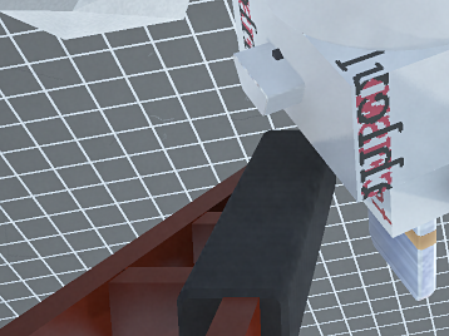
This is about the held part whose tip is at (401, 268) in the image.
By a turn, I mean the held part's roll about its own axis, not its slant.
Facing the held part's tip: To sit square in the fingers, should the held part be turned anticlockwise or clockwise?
Anticlockwise
